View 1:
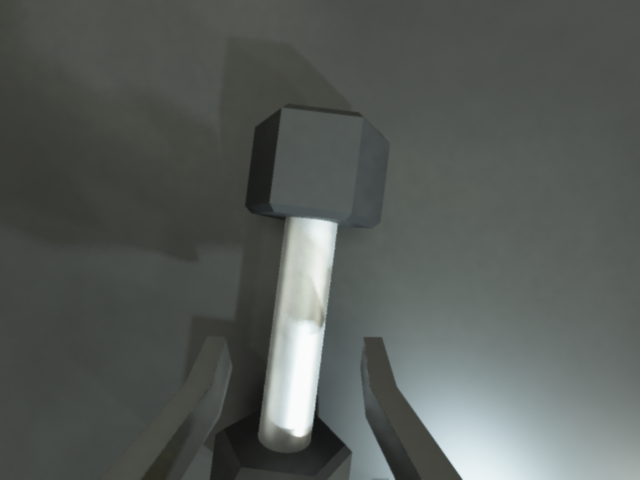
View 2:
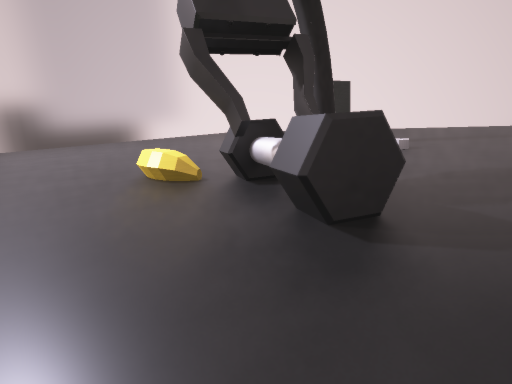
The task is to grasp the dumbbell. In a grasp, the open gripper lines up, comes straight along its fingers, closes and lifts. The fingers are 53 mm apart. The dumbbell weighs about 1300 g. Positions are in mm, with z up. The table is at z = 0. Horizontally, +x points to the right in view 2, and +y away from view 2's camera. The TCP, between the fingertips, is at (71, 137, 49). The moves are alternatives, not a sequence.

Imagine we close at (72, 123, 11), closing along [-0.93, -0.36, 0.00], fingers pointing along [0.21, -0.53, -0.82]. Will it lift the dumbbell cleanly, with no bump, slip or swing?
Yes

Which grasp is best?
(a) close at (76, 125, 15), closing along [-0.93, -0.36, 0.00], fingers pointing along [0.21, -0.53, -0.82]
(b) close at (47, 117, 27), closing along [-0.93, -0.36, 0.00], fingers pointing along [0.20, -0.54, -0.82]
(a)
